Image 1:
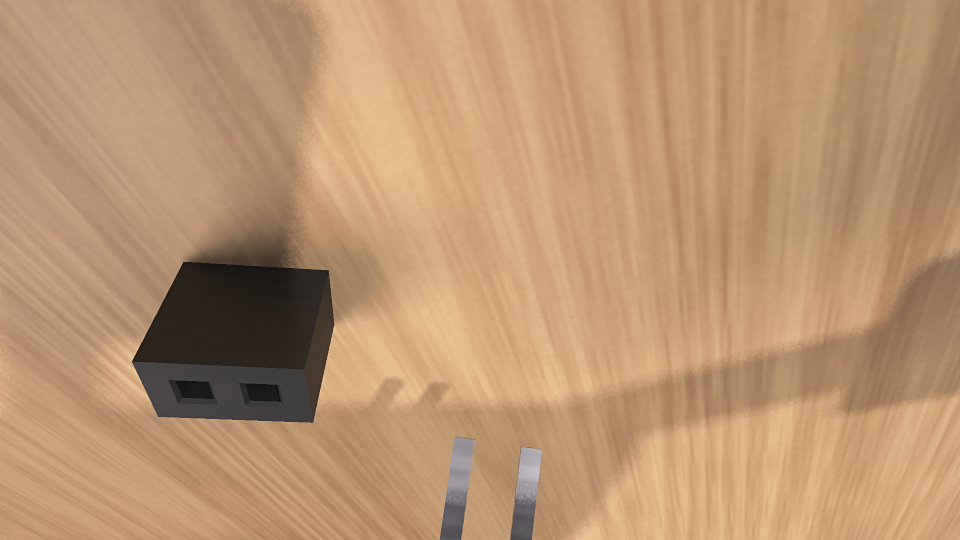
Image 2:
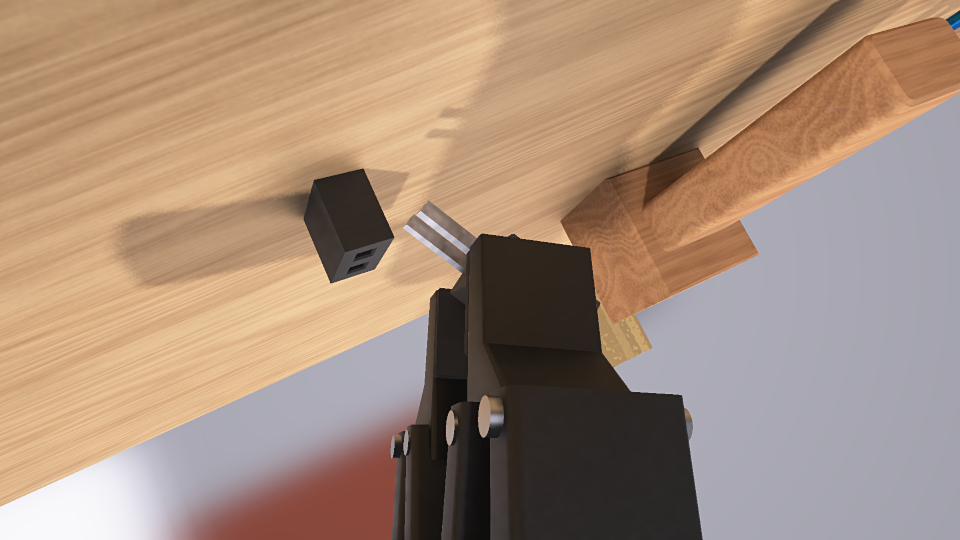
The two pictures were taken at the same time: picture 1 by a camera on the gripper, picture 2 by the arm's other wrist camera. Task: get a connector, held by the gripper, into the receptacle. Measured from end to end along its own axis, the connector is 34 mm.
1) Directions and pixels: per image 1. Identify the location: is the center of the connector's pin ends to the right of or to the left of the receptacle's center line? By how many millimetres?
32.4 mm right
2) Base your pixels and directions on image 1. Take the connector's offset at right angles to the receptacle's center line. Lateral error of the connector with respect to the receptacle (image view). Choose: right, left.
Right
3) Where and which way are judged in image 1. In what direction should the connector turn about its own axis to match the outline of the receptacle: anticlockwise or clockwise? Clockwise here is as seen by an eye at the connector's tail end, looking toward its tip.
Clockwise
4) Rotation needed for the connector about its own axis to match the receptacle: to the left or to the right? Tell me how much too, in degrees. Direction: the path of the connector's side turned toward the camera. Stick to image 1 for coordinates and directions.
5° right
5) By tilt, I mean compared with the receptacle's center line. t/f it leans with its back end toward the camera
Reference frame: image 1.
false
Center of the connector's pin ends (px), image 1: [497, 443]
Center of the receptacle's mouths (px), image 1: [228, 394]
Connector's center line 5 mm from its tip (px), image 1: [492, 486]
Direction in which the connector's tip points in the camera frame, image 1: [0.14, -0.96, 0.23]
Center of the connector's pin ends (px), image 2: [415, 214]
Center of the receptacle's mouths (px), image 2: [361, 261]
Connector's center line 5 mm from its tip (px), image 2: [438, 232]
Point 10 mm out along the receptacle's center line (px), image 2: [379, 302]
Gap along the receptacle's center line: 4.6 mm
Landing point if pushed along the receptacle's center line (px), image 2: [404, 191]
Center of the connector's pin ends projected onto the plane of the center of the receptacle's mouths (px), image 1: [496, 410]
